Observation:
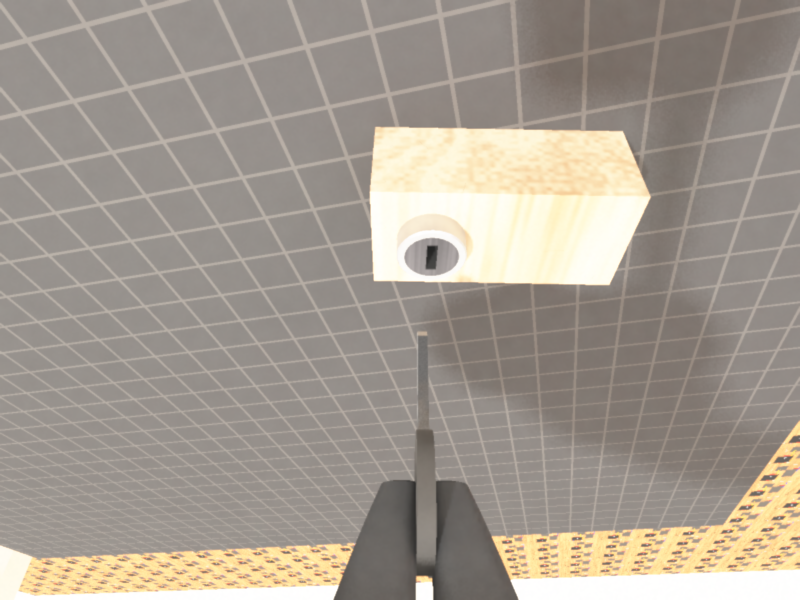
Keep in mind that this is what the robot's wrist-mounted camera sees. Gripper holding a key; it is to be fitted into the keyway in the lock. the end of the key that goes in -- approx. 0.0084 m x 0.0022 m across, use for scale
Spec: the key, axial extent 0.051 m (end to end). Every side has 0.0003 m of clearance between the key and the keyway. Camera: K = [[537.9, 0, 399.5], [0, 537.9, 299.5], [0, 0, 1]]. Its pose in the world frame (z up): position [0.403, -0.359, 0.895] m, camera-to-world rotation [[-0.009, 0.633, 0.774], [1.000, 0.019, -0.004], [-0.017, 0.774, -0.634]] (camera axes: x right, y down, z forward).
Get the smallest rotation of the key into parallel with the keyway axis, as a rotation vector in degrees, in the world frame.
[0, -2, 0]
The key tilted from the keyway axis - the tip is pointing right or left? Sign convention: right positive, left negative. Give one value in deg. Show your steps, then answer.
Tip at (421, 334)
50 mm back along its center line: (424, 568)
If it were straight, that would be at (424, 566)
The difference has a component of 0.3 px right
At about 5.65 px/mm, that's 0.3 / 5.65 = 0.1 mm
Its back end leans asin(0.1 / 50) = 0° that way
So: 0
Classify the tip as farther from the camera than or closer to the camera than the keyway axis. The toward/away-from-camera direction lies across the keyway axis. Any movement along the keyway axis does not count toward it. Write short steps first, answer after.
Tip at (421, 334), keyway at (431, 257)
Gap along the axis ≈ 23.4 mm
Pushed straight in, it lands at (421, 262)
Its miss has a component of 4.3 px farther from the camera
Scale that way ≈ 2.65 px/mm
Offset = 4.3 / 2.65 = 1.6 mm
So: farther
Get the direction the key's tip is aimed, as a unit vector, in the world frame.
[-0.03, 0.00, -1.00]
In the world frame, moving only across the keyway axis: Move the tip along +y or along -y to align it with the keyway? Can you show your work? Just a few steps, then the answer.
Move right ≈ 2.8 mm, along [-0.06, 1.00, 0.00]
Move farther from the camera ≈ -1.6 mm, along [1.00, 0.06, 0.00]
y: 2.8 × 1.0 + -1.6 × 0.06 = 2.7 mm
So: +y
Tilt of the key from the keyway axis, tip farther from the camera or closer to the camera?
closer
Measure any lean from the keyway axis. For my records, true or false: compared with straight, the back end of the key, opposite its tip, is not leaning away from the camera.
False
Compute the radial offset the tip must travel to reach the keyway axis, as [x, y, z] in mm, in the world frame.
[-1.8, 2.7, 0.0]
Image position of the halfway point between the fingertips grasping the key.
(423, 488)
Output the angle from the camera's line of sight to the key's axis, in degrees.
56°
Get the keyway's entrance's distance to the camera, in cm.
14.0 cm
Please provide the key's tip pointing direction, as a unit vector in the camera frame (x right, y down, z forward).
[0.01, -0.79, 0.61]
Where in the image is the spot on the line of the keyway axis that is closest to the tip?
(433, 330)
